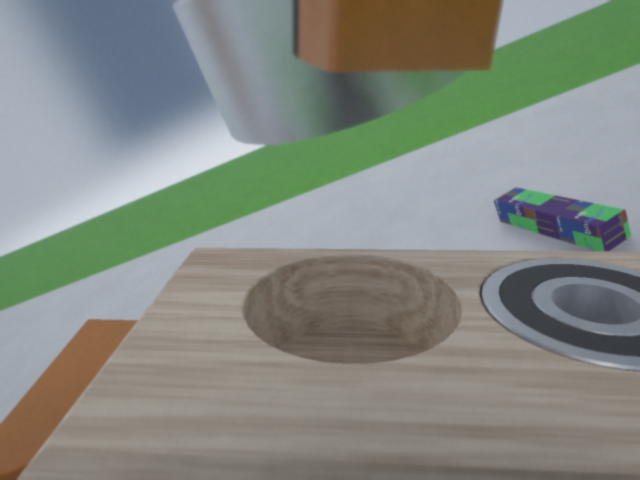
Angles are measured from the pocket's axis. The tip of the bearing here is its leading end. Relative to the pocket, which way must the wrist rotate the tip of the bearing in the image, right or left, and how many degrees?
Left, 17 degrees
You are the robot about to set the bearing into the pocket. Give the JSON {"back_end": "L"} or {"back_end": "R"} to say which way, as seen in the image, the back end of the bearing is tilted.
{"back_end": "L"}
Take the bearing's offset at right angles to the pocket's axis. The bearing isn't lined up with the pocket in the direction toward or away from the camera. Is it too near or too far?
Too near
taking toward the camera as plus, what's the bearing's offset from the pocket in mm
+3.9 mm
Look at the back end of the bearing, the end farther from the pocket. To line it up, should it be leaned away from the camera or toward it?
Away
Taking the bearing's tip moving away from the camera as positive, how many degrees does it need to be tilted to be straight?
-9°
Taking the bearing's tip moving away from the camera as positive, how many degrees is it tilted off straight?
9°
